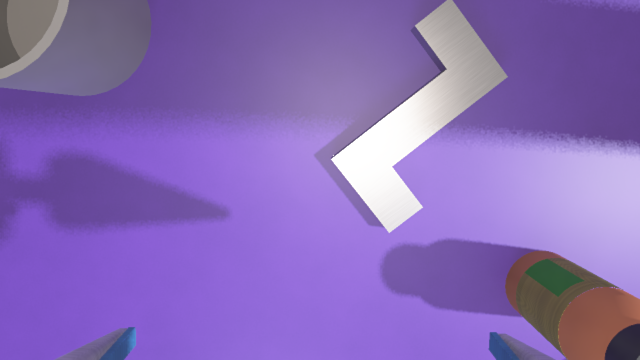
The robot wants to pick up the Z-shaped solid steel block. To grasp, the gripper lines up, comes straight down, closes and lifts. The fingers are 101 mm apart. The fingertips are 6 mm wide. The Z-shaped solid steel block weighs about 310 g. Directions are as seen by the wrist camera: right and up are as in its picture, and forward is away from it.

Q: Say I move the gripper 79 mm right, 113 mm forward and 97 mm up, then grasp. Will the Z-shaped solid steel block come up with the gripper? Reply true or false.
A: true

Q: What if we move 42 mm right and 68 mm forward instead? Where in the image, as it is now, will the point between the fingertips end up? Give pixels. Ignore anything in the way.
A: (415, 287)
